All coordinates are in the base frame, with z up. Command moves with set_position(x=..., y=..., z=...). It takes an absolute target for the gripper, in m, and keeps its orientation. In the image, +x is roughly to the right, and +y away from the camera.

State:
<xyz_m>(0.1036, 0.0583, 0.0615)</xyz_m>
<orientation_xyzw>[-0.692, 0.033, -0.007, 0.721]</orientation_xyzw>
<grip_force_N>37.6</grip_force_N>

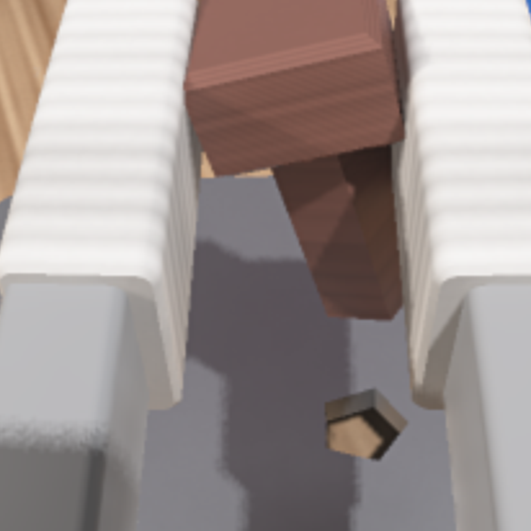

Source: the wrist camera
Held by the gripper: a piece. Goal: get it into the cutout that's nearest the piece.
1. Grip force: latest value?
37.6 N
